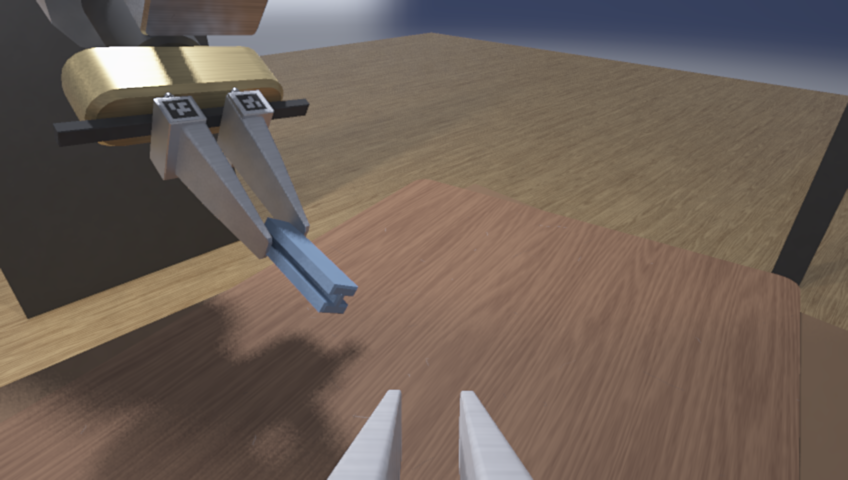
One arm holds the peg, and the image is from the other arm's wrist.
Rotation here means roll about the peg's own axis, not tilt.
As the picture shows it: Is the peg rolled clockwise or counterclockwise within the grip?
clockwise
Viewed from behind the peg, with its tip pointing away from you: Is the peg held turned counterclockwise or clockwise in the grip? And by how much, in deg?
27° counterclockwise
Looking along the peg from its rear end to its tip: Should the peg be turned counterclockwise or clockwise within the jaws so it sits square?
clockwise
